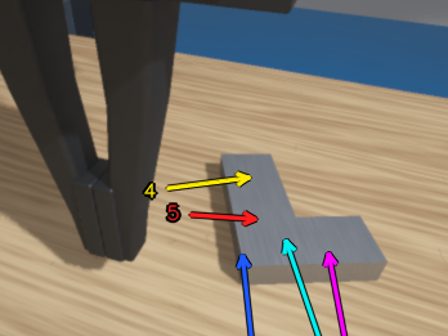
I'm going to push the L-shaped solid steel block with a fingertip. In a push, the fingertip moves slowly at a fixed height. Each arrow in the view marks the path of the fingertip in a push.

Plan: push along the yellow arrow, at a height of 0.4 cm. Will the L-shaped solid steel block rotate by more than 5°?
Yes.
